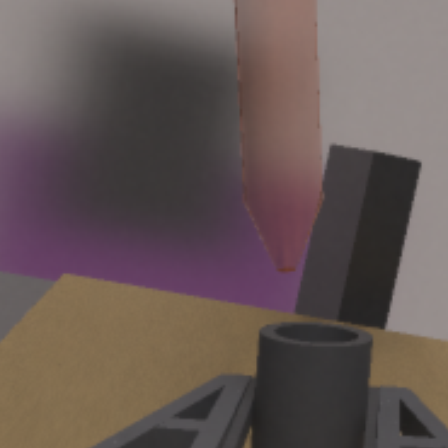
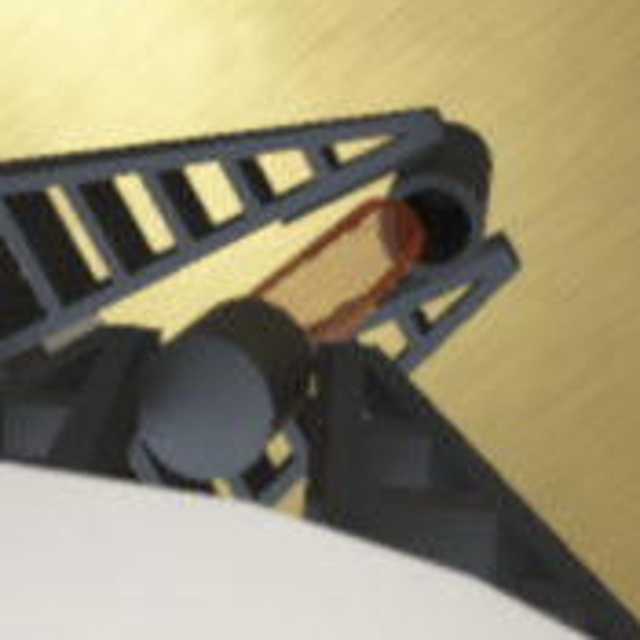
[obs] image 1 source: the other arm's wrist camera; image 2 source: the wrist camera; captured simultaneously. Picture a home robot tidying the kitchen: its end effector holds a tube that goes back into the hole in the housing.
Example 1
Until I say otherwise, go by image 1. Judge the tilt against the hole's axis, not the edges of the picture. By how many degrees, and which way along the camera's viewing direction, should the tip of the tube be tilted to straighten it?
5° toward the camera

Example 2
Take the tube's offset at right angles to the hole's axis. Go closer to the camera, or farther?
Farther.

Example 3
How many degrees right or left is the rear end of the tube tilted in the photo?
7° left.

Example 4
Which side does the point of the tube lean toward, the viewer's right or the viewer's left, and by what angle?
The viewer's right, 7°

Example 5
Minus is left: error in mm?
-5.3 mm
